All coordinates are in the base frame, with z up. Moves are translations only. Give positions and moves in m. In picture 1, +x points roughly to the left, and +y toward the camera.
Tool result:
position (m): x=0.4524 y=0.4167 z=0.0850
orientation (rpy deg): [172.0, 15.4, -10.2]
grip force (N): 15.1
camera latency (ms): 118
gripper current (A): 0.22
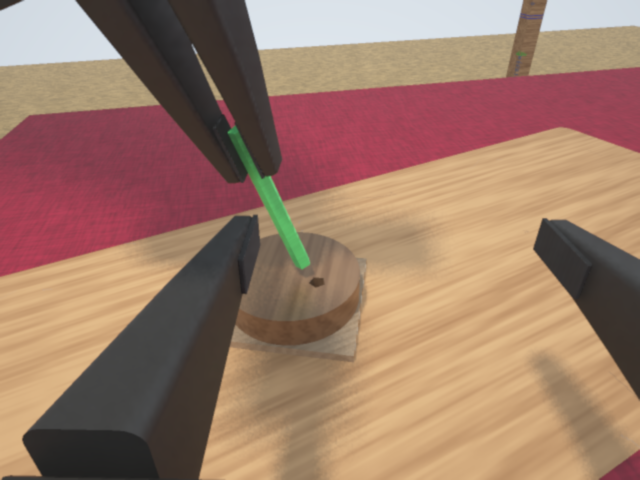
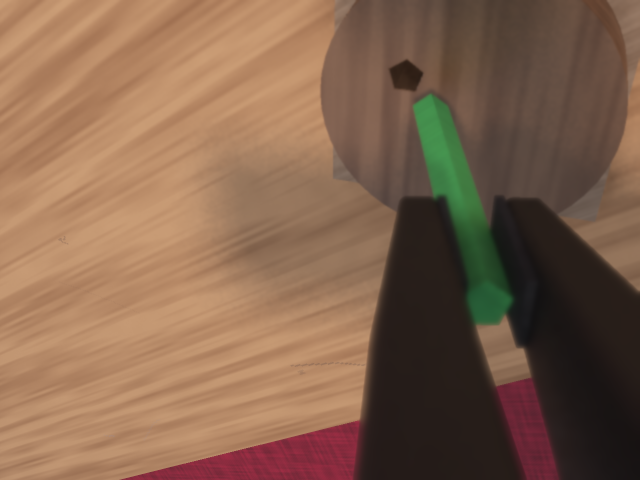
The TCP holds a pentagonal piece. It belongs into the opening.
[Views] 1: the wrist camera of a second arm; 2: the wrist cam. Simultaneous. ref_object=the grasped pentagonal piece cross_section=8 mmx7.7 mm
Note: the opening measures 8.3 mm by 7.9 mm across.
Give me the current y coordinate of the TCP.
0.4167
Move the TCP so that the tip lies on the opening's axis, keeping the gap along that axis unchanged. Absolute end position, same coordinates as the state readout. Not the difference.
x=0.4456 y=0.4216 z=0.0850
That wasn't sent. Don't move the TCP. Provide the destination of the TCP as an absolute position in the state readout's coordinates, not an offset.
x=0.4524 y=0.4167 z=0.0850
